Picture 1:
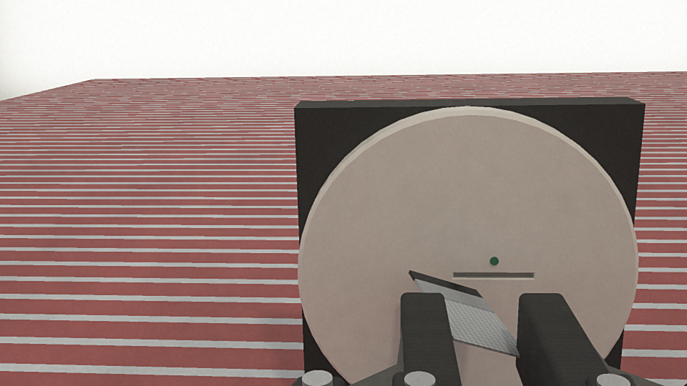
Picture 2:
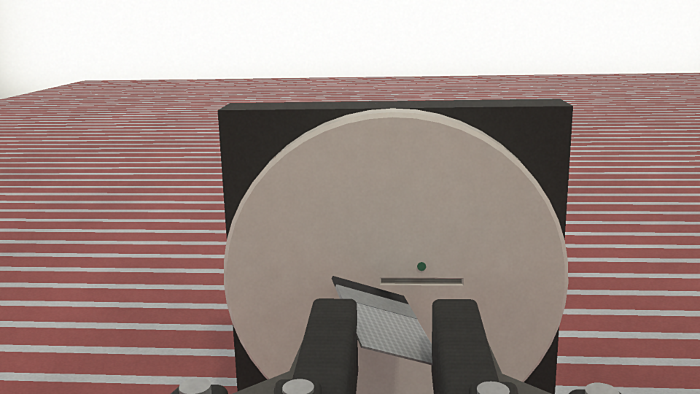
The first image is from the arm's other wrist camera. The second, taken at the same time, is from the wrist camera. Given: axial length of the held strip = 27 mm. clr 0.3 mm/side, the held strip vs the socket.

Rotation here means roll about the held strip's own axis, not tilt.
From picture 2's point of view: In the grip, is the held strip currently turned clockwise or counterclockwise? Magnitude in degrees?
25.1° clockwise
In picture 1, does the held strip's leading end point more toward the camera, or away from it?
away
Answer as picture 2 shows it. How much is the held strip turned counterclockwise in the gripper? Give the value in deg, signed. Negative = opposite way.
-25.1
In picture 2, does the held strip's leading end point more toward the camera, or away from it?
away
